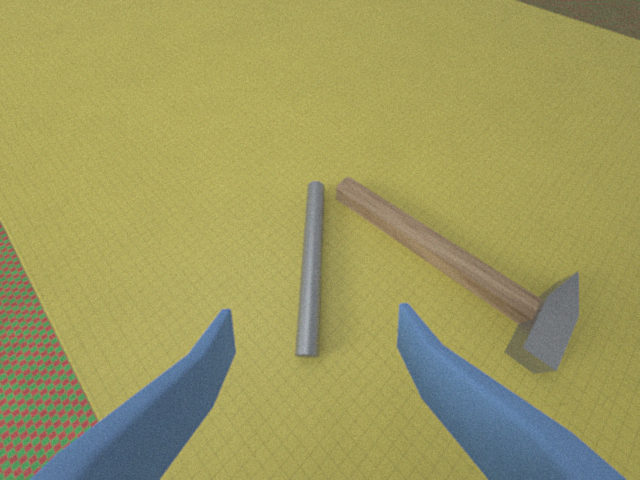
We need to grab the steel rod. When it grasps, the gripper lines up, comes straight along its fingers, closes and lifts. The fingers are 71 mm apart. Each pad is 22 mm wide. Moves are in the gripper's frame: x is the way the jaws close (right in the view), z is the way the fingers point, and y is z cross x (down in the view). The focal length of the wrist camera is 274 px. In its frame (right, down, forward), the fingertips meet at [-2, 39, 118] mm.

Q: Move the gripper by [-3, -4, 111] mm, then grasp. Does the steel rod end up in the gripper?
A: Yes.

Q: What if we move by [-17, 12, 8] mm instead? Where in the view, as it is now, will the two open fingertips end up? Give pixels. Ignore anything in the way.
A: [205, 344] and [356, 339]

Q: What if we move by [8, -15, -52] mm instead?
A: [199, 405] and [501, 393]

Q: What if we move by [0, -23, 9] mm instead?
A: [233, 273] and [394, 268]

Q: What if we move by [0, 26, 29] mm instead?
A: [253, 342] and [379, 338]
